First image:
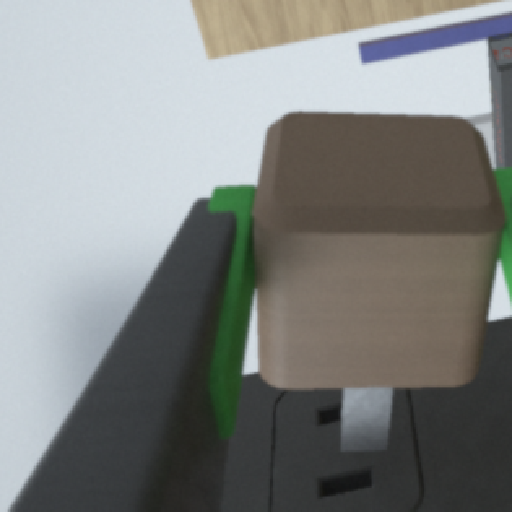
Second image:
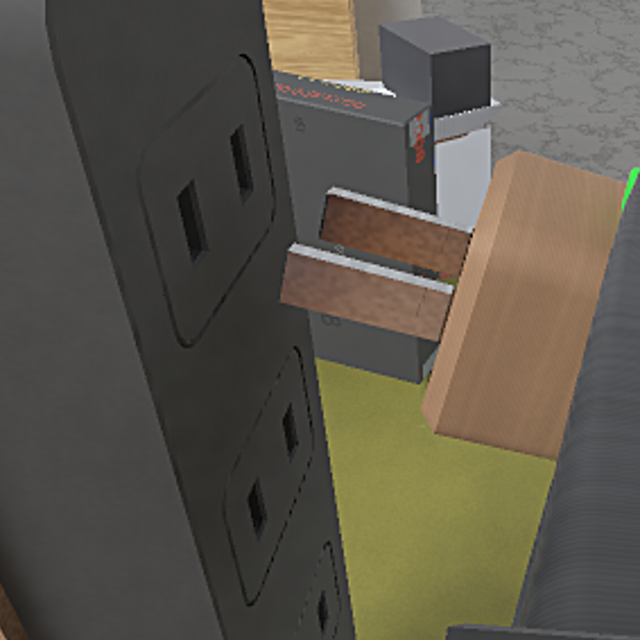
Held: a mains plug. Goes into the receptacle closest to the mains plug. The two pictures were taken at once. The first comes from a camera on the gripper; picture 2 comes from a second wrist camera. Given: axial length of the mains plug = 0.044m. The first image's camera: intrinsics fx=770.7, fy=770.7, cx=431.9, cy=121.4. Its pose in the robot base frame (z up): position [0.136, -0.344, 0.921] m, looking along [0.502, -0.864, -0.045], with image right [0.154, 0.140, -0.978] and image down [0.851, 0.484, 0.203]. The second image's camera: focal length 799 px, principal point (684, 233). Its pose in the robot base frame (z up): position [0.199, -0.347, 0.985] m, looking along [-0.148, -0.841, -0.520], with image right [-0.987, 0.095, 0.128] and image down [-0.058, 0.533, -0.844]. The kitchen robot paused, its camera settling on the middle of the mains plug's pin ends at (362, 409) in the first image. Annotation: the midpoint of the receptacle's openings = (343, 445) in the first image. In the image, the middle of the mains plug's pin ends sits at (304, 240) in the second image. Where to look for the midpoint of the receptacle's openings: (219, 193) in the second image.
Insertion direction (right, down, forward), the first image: [0.15, 0.85, 0.50]
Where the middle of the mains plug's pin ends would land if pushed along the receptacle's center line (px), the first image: (373, 445)

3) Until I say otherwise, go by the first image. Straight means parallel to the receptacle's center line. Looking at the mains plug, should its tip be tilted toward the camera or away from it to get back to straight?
toward

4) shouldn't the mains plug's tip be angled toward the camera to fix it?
yes
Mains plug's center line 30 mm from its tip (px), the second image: (575, 313)

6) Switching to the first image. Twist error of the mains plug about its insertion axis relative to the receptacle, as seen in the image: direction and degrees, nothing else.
clockwise 3°

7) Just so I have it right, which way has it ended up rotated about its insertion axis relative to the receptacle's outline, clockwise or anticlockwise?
Clockwise
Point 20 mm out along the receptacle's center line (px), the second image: (420, 205)
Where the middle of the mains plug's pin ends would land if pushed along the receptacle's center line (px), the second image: (222, 235)

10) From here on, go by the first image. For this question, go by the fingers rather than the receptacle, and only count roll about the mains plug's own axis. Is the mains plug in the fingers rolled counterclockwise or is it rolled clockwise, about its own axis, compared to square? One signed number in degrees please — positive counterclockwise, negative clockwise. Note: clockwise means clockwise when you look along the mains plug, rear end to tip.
0
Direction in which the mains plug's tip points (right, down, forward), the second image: [-0.93, -0.28, -0.23]

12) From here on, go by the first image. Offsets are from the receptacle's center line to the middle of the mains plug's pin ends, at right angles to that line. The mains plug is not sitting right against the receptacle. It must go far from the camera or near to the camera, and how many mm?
Far from the camera, by 2.0 mm.

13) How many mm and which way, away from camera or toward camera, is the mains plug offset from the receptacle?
2.0 mm toward the camera.

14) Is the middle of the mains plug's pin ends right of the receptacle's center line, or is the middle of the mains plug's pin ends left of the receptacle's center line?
Right
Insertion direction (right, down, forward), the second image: [-0.99, -0.06, -0.15]
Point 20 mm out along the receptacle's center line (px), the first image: (313, 353)
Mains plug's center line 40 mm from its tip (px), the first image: (378, 186)

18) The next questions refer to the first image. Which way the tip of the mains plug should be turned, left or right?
It should be turned to the right.

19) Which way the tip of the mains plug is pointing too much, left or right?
It points too much to the left.
